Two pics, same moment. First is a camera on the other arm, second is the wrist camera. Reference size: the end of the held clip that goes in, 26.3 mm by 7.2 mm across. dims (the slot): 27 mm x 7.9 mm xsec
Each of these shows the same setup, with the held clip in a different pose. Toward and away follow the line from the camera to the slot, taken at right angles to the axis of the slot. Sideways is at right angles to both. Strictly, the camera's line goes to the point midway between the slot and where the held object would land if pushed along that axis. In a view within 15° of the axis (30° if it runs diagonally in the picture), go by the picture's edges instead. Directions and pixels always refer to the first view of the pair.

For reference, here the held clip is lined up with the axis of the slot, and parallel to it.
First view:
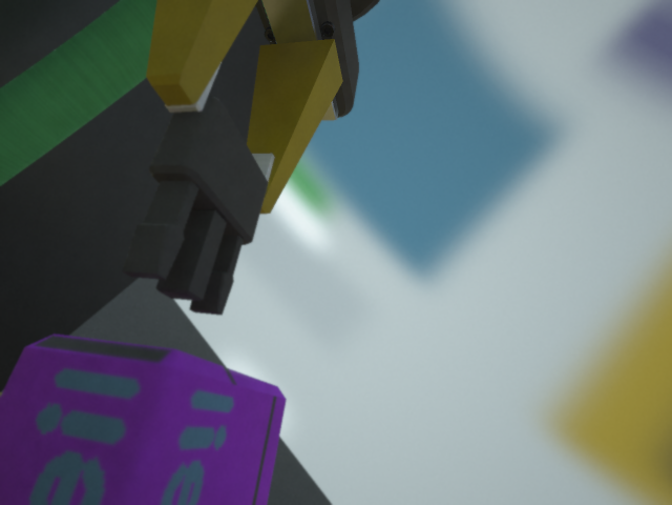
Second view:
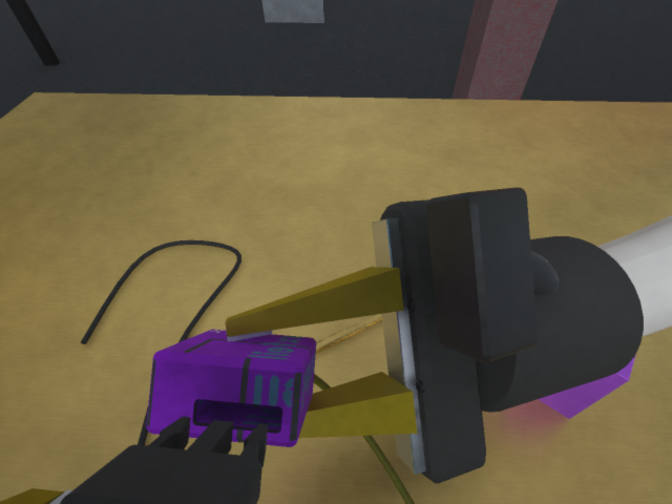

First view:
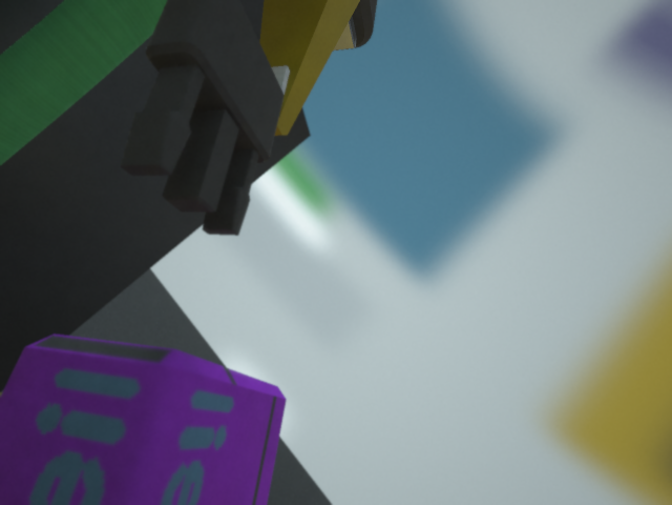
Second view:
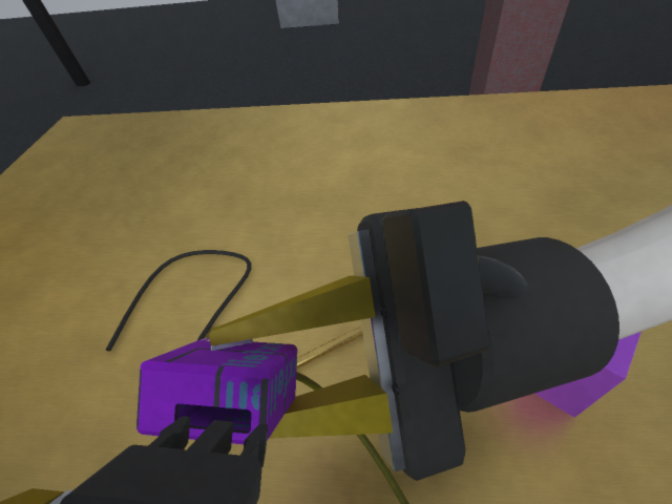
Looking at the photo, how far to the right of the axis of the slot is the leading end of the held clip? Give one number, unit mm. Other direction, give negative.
-4

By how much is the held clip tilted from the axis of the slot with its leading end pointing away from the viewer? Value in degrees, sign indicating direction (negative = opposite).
4

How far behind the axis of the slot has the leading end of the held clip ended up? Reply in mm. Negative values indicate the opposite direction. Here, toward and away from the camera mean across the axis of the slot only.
-15
